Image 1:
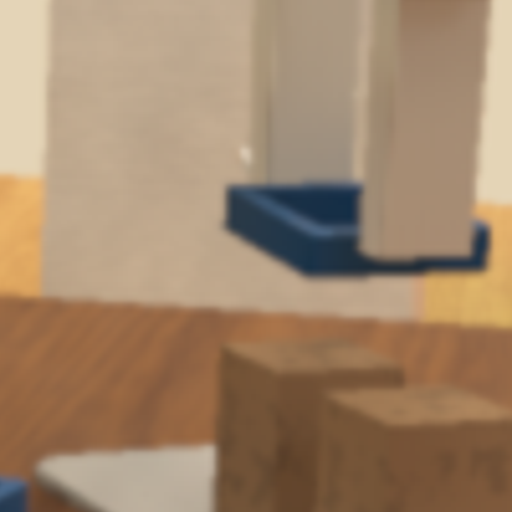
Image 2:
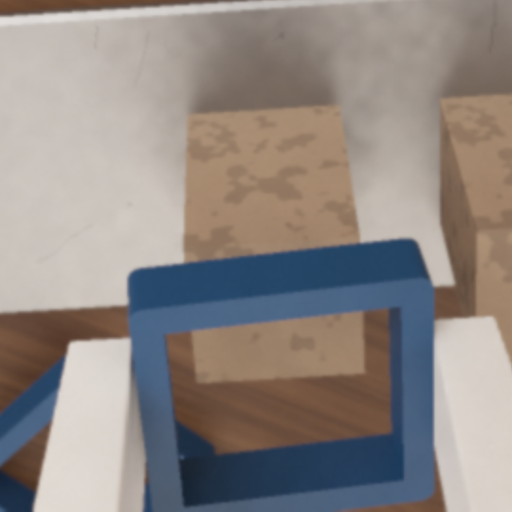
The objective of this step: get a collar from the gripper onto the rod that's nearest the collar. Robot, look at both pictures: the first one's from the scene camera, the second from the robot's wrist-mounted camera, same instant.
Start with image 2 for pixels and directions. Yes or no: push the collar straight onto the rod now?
No. Swing the collar's rear end 5 degrees to the left, pivoting on its leading end. Shift the collar 6 mm away from the viewer. Then slide it straight on.
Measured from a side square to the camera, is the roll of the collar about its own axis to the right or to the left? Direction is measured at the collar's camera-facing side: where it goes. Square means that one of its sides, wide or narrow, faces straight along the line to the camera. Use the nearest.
Right
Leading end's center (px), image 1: (353, 250)
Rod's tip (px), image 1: (311, 354)
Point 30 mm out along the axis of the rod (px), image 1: (320, 153)
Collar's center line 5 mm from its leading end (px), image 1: (356, 217)
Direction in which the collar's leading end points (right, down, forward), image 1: [-0.07, 0.97, 0.23]
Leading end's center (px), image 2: (280, 364)
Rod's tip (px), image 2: (276, 312)
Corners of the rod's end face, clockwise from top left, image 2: (182, 248), (360, 237), (364, 373), (196, 383)
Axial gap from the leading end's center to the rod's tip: 15 mm
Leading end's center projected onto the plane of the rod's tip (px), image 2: (274, 270)
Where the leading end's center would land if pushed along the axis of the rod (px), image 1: (348, 352)
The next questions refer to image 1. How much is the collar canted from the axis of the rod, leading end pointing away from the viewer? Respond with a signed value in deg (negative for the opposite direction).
4
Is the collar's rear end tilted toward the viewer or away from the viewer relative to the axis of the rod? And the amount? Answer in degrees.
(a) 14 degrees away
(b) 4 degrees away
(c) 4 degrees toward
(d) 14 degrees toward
c
